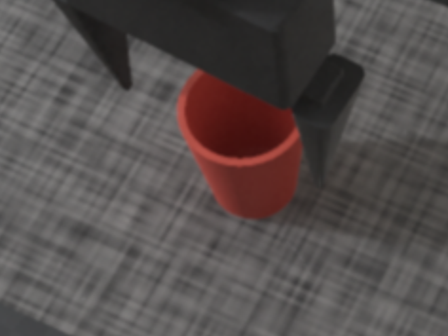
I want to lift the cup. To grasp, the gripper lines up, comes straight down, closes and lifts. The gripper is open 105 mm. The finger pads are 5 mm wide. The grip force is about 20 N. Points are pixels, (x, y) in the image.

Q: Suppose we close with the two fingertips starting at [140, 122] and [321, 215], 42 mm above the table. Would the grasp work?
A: Yes
